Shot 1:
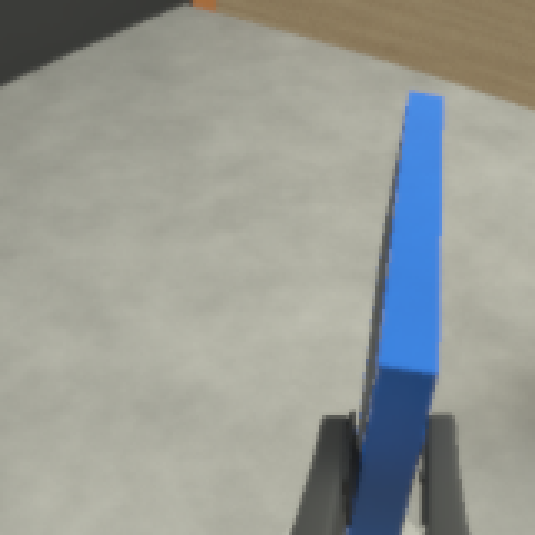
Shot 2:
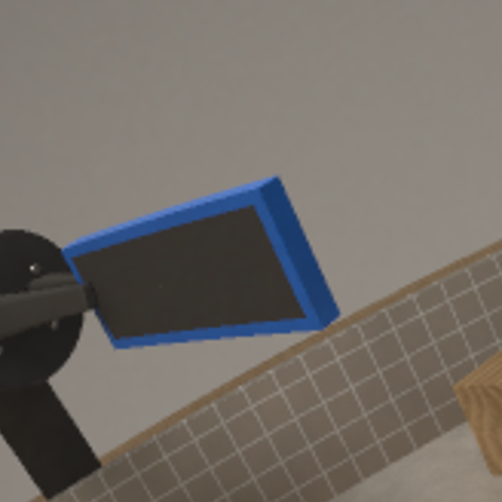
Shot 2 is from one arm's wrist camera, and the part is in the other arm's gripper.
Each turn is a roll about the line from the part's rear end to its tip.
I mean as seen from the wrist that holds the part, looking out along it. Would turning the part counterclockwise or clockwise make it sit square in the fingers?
counterclockwise
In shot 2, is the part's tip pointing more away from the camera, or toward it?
toward
